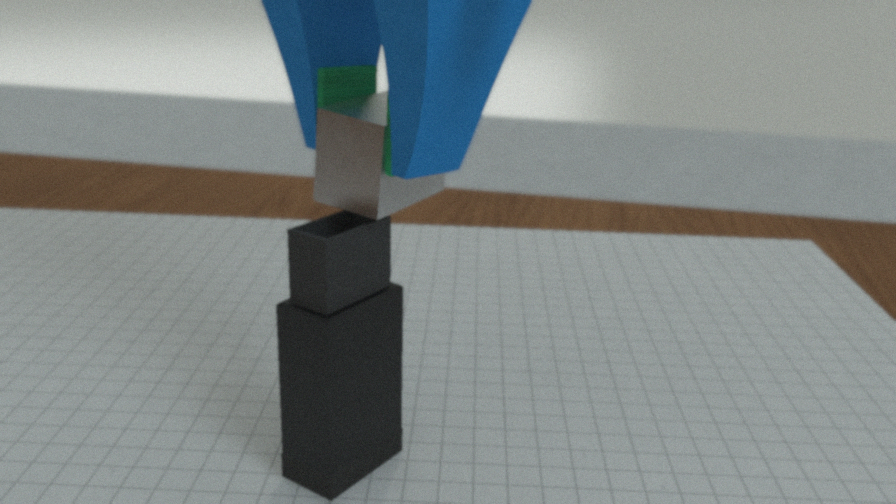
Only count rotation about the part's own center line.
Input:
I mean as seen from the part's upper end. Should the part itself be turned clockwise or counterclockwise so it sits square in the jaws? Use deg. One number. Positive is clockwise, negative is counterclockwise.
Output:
16
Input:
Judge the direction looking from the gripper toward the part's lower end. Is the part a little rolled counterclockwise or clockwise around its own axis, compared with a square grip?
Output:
Counterclockwise
